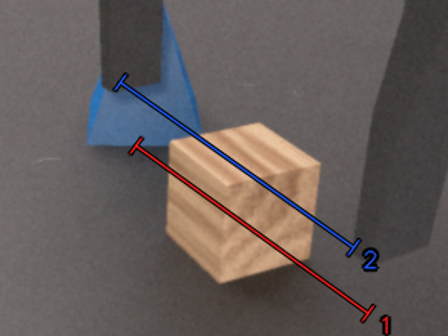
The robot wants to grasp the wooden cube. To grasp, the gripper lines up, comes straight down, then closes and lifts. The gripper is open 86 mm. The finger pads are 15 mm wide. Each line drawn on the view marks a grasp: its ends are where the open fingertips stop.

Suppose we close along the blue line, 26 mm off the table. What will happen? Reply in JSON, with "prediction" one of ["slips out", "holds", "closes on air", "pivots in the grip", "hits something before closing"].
{"prediction": "closes on air"}
